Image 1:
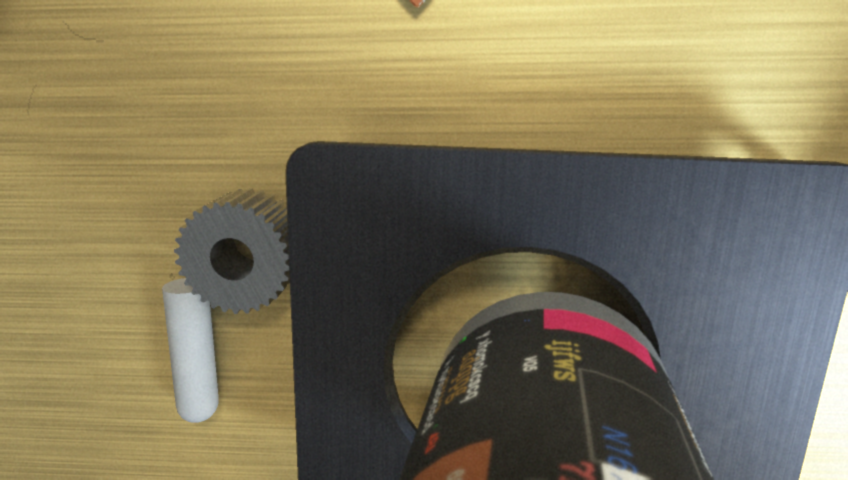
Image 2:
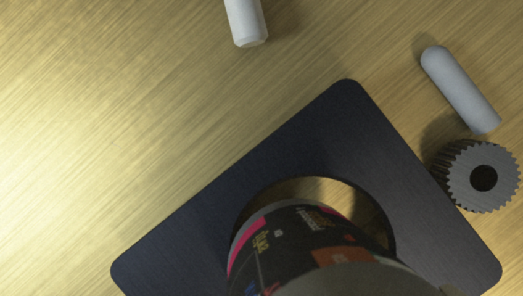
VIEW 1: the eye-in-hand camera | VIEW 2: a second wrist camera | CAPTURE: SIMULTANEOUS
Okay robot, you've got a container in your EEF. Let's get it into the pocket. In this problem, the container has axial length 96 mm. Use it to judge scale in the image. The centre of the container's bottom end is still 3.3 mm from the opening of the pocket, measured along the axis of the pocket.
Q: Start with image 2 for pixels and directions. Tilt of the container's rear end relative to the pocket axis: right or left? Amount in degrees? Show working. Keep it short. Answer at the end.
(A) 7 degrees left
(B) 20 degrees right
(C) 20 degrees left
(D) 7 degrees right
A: Leading end at (295, 264)
20 mm back along its center line: (306, 287)
If it were straight, that would be at (299, 290)
The difference has a component of 7.3 px right
At about 2.93 px/mm, that's 7.3 / 2.93 = 2.5 mm
Its rear end leans asin(2.5 / 20) = 7° that way, so its leading end points left
Final answer: D
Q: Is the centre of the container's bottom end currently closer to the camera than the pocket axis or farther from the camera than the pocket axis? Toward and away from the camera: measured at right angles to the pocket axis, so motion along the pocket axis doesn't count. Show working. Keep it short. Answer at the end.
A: Image 2: leading end at (295, 264), pocket at (312, 255)
Image 1: leading end at (549, 394), pocket at (519, 377)
Let g be the gap along the axis, d the offset away from image 2's camera, and s the offset to the right in image 2
s ≈ -7.2 mm
In image 2 it looks 2.0 mm out along the axis: 0.4 g + 0.91 d + 0.05 s = 2.0
In image 1 it looks 4.9 mm out along the axis: 0.52 g - 0.66 d - 0.55 s = 4.9
Solving: g = 3.3 mm, d = 1.2 mm
Final answer: Farther
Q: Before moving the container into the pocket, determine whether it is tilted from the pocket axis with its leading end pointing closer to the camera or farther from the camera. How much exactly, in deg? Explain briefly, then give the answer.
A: Leading end at (295, 264)
20 mm back along its center line: (306, 287)
If it were straight, that would be at (299, 290)
The difference has a component of 1.4 px closer to the camera
At about 2.81 px/mm, that's 1.4 / 2.81 = 0.5 mm
Its rear end leans asin(0.5 / 20) = 1° that way, so its leading end points farther from the camera
Final answer: Farther, 1 degree
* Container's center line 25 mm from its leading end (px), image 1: (550, 459)
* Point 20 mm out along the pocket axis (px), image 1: (527, 426)
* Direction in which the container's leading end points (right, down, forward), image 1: [0.19, -0.24, 0.95]
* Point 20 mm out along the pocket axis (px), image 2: (318, 278)
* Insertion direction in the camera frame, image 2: [0.03, -0.09, 1.00]
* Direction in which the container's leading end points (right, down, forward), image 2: [-0.09, -0.04, 1.00]
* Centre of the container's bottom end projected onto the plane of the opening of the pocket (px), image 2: (295, 260)
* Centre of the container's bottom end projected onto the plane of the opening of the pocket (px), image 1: (547, 387)
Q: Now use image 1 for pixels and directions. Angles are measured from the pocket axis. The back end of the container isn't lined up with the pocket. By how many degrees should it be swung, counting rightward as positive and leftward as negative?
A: +6°
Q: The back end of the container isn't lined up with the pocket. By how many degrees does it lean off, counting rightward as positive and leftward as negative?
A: -6°
